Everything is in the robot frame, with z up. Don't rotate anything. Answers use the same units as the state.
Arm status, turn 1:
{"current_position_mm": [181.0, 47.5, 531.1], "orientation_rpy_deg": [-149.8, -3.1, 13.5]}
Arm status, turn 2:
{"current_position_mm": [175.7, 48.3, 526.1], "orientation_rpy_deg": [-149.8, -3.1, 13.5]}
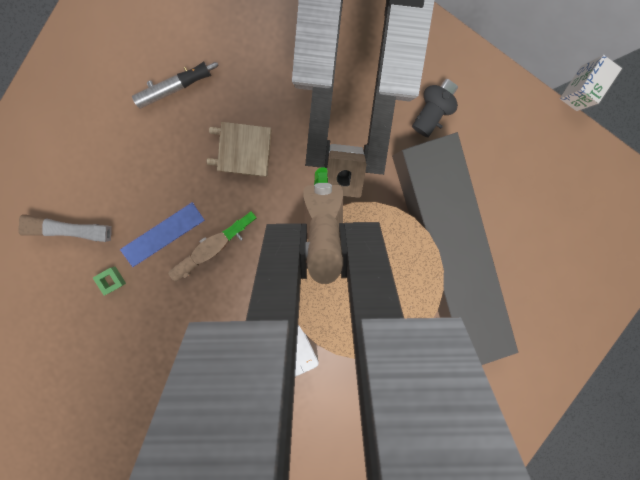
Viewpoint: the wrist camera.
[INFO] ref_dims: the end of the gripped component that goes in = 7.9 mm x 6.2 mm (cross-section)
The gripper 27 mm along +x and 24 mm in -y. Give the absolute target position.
[202.7, 24.3, 526.1]
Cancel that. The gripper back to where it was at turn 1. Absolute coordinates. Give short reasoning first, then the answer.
Now at [175.7, 48.3, 526.1]
Move by [5.3, -0.8, 5.0]
x: 175.7 + 5.3 = 181.0
y: 48.3 - 0.8 = 47.5
z: 526.1 + 5.0 = 531.1
So: [181.0, 47.5, 531.1]
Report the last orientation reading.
[-149.8, -3.1, 13.5]
